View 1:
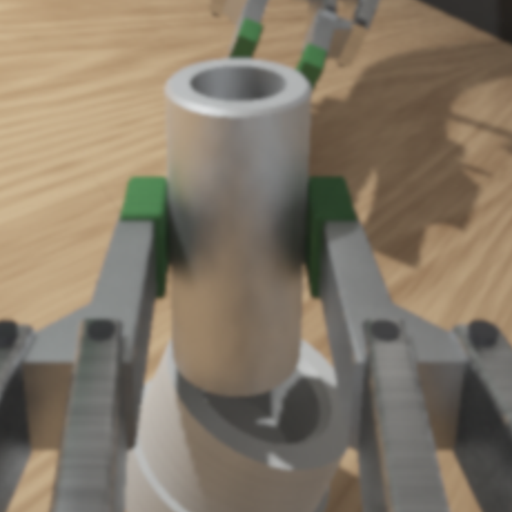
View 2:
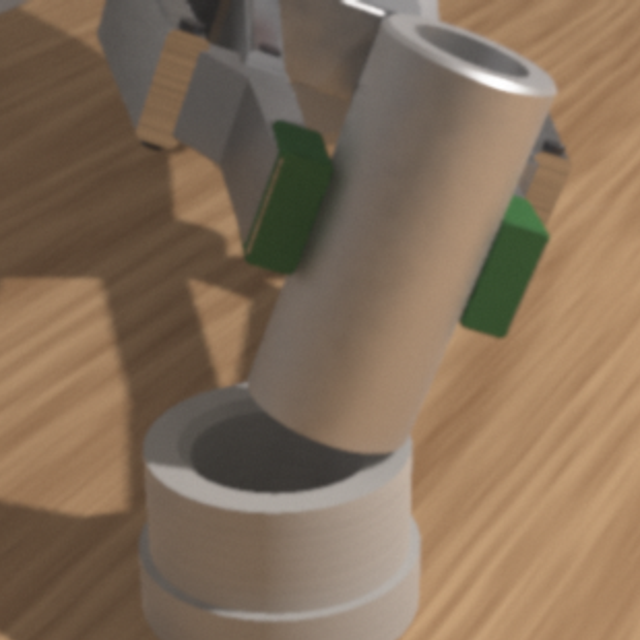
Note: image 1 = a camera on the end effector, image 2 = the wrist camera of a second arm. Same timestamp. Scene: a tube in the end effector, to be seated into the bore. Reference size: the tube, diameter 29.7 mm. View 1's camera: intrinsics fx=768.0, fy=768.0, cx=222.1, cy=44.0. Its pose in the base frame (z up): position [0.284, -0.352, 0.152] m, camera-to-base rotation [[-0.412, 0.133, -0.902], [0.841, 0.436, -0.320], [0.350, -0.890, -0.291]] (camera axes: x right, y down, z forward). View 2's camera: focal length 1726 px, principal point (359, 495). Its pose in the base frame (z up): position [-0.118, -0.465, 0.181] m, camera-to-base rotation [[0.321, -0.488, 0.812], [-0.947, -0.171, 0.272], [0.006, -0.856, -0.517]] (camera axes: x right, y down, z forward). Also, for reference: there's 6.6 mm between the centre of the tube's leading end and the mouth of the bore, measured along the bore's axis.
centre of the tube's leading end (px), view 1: (236, 347)
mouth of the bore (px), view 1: (261, 381)
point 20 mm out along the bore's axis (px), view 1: (293, 314)
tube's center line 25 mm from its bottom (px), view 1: (236, 255)
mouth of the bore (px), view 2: (277, 442)
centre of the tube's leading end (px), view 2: (328, 407)
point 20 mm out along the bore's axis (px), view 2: (275, 339)
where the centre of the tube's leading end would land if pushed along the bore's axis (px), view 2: (328, 440)
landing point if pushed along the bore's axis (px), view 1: (226, 369)
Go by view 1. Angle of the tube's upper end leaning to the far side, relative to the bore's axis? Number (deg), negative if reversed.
-8
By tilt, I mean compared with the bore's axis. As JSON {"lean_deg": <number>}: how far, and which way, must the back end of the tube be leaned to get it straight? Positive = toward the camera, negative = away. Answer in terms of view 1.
{"lean_deg": -8}
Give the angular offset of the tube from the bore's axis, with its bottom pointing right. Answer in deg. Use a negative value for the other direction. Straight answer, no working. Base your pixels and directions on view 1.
19
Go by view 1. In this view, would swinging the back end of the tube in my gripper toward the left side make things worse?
Yes
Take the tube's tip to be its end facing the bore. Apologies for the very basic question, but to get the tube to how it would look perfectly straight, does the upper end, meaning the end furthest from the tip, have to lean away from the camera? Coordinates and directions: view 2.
No
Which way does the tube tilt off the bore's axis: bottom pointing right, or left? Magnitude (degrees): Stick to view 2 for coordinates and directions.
20° left
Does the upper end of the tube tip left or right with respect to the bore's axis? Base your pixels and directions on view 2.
right
